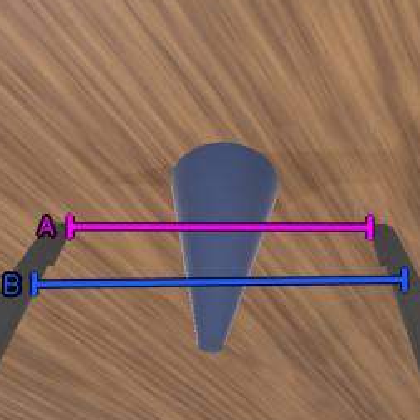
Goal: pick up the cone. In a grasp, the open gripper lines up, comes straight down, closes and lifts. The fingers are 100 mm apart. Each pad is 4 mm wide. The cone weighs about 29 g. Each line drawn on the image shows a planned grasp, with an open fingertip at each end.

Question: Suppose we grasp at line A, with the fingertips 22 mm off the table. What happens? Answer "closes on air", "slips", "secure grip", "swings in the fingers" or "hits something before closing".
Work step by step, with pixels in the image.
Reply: Open fingertips: [70, 226] and [369, 227]
Way in: clear.
The fingers overlap it by 38 mm from their tips.
Width at the pads: 27 mm
Once gripped, the pads press on it about 15° from head-on.
Weight: about 29 g
Center of mass: [222, 221], 2 mm horizontally from the middle of where it's gripped
The pads can hold that.
Answer: secure grip
